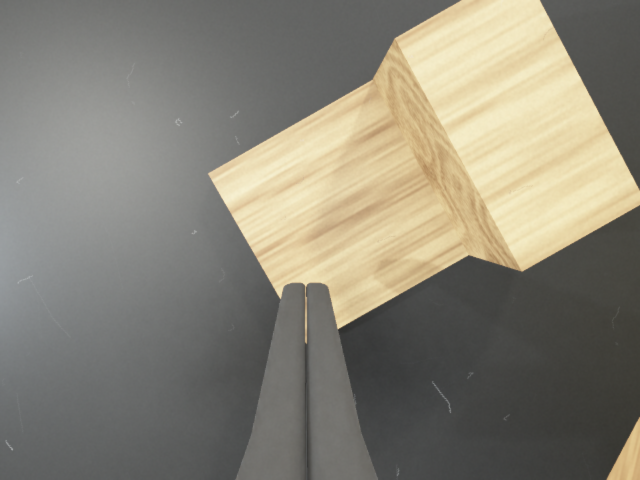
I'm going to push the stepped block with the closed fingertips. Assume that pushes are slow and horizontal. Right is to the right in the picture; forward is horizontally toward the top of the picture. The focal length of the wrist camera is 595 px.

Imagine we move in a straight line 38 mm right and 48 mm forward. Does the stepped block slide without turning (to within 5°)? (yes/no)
no
